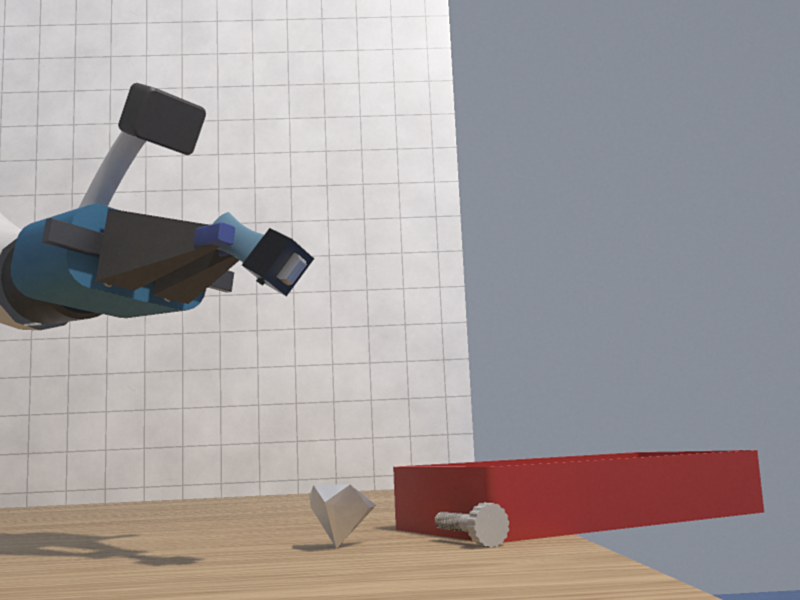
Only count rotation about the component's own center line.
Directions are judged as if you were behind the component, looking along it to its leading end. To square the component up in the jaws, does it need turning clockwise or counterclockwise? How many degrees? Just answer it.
clockwise, 18°

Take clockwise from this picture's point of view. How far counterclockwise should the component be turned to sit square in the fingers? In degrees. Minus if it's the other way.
18

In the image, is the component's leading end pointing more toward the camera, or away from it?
toward
